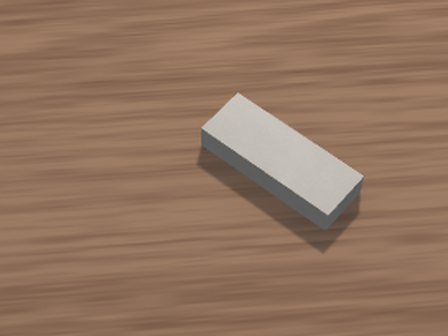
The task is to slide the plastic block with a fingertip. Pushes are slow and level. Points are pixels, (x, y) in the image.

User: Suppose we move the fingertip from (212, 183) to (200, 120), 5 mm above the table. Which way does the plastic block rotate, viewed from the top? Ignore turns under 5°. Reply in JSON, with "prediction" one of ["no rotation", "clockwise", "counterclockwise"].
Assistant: {"prediction": "clockwise"}
